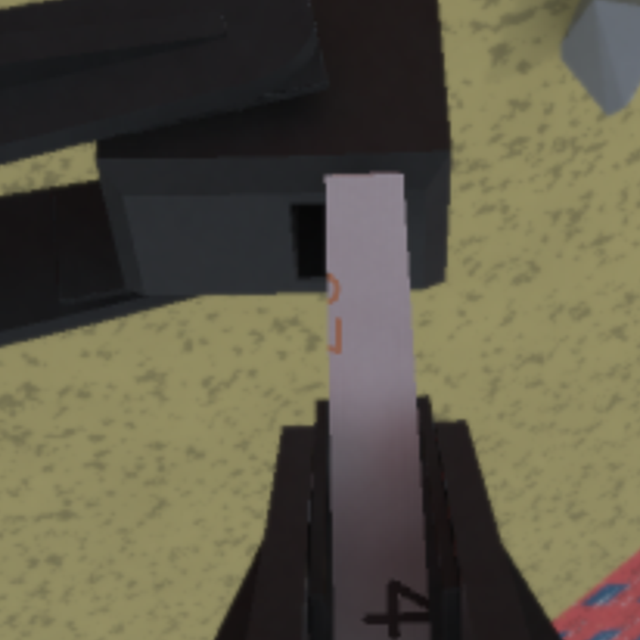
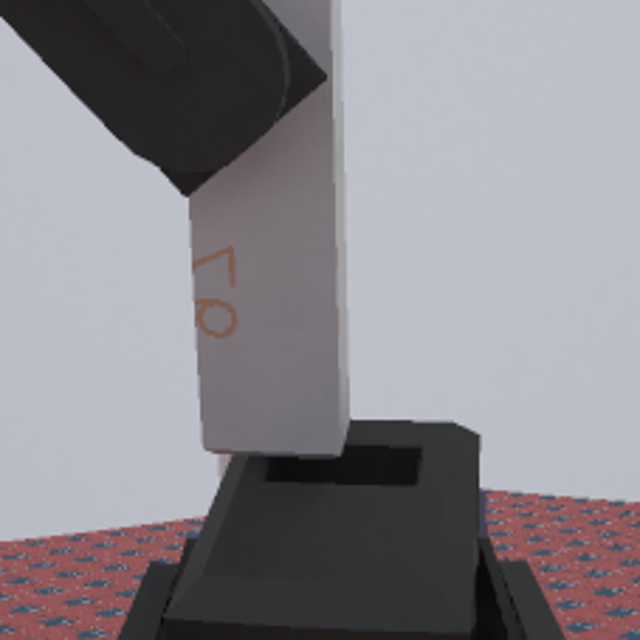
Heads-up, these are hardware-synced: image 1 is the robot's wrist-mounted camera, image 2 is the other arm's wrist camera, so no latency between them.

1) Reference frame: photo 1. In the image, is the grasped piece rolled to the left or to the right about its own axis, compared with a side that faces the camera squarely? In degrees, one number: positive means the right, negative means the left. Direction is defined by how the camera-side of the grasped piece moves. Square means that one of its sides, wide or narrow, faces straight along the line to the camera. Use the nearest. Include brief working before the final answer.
Across its tip, its midline runs from (336, 207) to (393, 205)
Square to the camera, that would run from (336, 207) to (393, 205)
So it's rolled about 0°
Answer: 0
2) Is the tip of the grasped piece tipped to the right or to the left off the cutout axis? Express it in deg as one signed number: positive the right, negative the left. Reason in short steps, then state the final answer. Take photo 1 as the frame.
Tip at (364, 206)
30 mm back along its center line: (376, 512)
If it were straight, that would be at (376, 512)
The difference has a component of 0.0 px to the right
At about 13.0 px/mm, that's 0.0 / 13.0 = 0.0 mm
Its tail end leans asin(0.0 / 30) = 0° that way
Answer: 0
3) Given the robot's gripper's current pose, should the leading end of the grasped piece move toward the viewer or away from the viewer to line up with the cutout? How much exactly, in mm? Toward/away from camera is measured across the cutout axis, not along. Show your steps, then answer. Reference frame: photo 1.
Photo 1: tip at (364, 206), cutout at (335, 243)
Photo 2: tip at (277, 442), cutout at (343, 461)
Let g be the gap along the axis, d the offset away from photo 1's camera, and s the offset to the right in photo 1
s ≈ 2.7 mm
In photo 1 it looks -3.2 mm out along the axis: 0.82 g + 0.57 d - 0.01 s = -3.2
In photo 2 it looks -5.5 mm across the axis (right is positive): 0.99 d + 0.12 s = -5.5
Solving: g = 0.2 mm, d = -5.9 mm
Answer: 5.9 mm away
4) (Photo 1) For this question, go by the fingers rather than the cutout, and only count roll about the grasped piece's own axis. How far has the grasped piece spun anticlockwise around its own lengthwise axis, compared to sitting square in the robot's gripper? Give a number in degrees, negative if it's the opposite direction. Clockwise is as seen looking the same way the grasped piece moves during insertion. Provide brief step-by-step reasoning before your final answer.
Across its tip, its midline runs from (336, 207) to (393, 205)
Square in the fingers, that would run from (336, 207) to (393, 205)
So it's rolled about 0°
Answer: 0
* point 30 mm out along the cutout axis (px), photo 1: (342, 540)
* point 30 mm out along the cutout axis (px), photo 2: (335, 103)
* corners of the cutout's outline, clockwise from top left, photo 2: (277, 439), (421, 443), (415, 484), (262, 479)
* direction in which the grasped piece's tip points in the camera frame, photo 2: [0.02, 0.99, 0.15]
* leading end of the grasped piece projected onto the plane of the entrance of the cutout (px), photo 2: (278, 444)
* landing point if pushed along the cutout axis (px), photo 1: (364, 205)
